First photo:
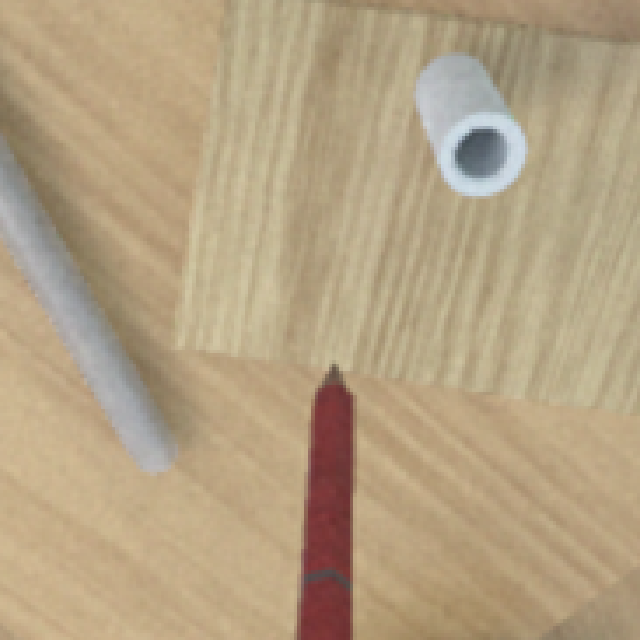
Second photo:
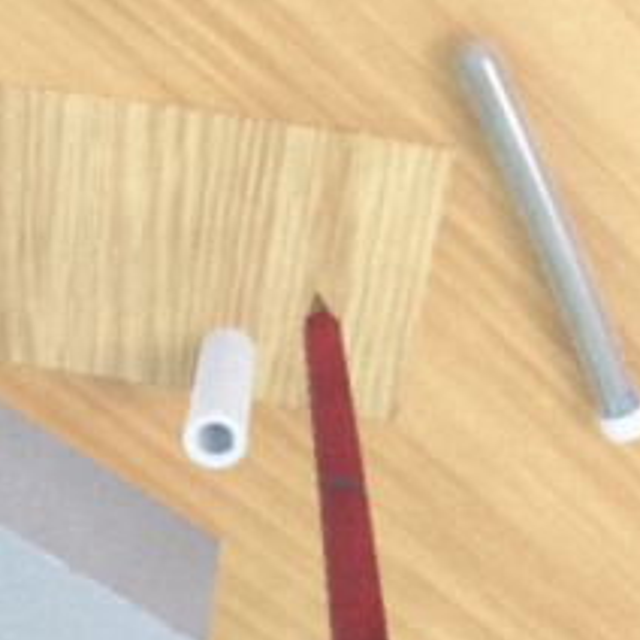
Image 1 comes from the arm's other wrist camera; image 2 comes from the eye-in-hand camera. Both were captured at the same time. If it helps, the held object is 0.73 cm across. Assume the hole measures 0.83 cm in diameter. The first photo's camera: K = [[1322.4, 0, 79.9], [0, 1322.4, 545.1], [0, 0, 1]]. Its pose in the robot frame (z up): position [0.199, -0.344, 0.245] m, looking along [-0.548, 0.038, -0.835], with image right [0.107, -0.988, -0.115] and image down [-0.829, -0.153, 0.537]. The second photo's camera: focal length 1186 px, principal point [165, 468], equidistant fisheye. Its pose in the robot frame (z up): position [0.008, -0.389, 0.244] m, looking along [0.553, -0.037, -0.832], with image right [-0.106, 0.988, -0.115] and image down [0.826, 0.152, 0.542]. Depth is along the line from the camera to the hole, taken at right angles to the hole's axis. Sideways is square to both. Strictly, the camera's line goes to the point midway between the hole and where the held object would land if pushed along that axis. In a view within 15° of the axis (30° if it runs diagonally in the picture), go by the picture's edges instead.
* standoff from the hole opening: 1.9 mm
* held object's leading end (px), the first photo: [334, 364]
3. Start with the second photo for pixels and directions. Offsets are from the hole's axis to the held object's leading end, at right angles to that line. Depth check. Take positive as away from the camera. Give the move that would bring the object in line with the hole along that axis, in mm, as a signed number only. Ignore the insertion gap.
+37.2
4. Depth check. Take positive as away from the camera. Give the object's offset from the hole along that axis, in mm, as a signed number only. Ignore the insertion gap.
-37.2
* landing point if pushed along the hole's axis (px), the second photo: [316, 289]
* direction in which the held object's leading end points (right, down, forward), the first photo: [0.18, -0.53, 0.83]
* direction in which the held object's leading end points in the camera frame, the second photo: [0.05, -0.55, 0.84]
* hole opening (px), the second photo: [214, 440]
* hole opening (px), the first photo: [482, 155]
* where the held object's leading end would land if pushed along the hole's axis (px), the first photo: [333, 360]
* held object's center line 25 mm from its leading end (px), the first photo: [331, 431]
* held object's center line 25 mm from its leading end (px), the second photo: [324, 352]
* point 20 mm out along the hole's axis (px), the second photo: [206, 493]
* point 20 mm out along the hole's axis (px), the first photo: [501, 195]
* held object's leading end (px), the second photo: [316, 293]
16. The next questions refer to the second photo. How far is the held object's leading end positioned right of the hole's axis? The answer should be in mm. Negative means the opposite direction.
18.0
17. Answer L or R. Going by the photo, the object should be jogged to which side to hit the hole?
L
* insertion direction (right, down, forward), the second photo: [0.12, -0.54, 0.83]
